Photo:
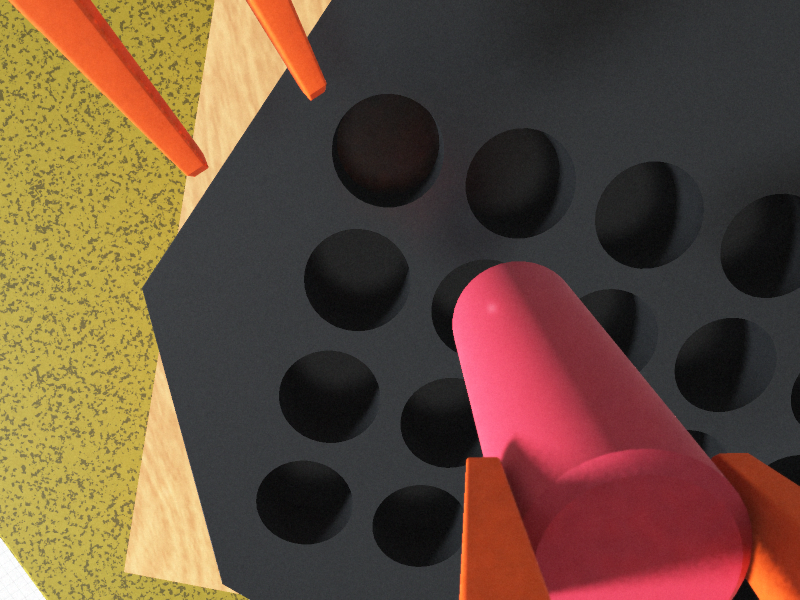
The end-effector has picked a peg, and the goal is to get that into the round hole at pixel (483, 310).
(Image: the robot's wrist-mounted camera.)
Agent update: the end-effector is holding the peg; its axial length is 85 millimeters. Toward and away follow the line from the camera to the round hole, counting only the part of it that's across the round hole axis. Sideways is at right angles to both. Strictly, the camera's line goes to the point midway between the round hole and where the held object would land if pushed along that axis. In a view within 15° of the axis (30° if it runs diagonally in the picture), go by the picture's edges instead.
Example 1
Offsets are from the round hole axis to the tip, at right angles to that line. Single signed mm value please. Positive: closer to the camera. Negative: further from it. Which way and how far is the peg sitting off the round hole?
11.3
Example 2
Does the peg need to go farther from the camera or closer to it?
Farther from the camera, by 11.3 mm.
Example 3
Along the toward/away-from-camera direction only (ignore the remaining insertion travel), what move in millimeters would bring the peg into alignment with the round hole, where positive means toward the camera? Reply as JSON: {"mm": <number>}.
{"mm": -11.3}
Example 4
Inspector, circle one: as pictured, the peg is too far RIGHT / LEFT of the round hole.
Right
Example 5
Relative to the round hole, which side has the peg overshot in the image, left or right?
Right
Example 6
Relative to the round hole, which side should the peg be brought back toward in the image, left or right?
Left
